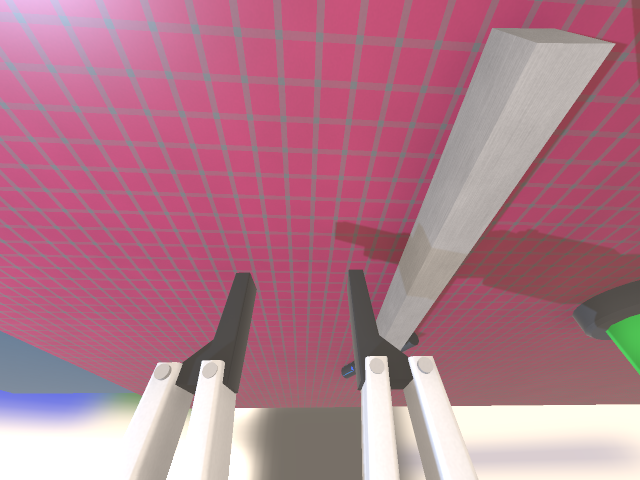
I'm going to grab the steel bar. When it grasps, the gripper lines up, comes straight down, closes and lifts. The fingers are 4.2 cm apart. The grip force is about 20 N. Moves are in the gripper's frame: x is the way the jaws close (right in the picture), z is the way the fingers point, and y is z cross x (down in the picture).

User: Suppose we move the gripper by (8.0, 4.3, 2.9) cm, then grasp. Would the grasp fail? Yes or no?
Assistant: No

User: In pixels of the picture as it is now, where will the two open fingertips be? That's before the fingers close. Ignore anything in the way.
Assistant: (398, 277) and (463, 275)

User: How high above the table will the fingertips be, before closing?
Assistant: 1.8 cm

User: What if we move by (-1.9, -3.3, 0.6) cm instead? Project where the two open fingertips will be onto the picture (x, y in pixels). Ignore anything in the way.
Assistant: (184, 219) and (298, 216)

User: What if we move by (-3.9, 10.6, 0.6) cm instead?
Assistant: (234, 352) and (288, 350)

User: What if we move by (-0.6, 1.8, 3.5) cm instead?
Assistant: (259, 248) and (330, 246)
